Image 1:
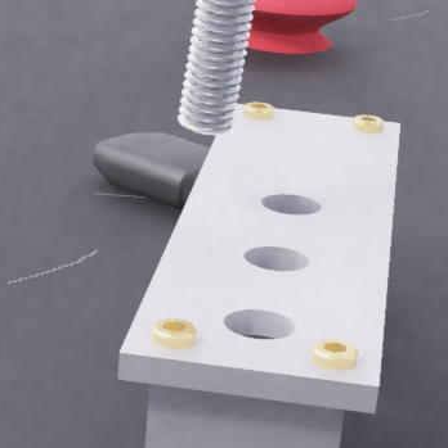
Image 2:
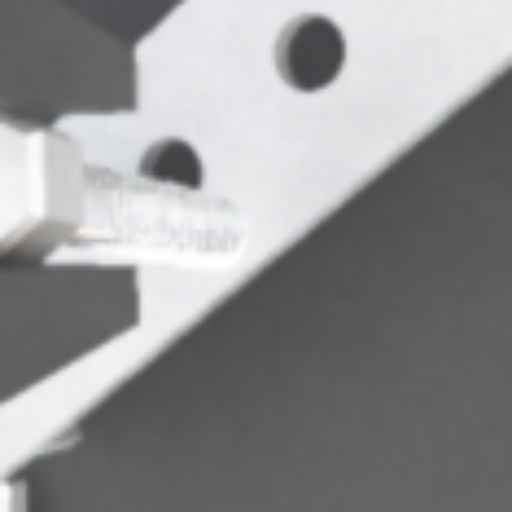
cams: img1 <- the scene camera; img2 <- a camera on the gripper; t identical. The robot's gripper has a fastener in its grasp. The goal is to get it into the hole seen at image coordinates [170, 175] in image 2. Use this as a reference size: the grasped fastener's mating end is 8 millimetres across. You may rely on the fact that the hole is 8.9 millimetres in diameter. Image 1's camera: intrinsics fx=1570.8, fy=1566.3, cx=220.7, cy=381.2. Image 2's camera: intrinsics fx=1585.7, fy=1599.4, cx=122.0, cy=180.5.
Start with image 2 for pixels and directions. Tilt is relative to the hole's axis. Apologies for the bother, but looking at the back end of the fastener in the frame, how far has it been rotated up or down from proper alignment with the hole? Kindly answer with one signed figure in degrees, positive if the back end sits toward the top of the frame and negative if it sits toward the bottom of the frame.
+6°

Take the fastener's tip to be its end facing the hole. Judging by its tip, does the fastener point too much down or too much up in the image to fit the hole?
down

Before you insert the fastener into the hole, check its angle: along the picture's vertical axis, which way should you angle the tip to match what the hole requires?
Up

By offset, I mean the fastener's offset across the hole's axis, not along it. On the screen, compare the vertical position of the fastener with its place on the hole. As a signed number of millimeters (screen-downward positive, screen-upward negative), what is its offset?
+6.5 mm

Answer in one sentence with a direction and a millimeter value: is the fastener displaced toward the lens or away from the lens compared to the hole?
It is displaced 12.9 mm toward the lens.
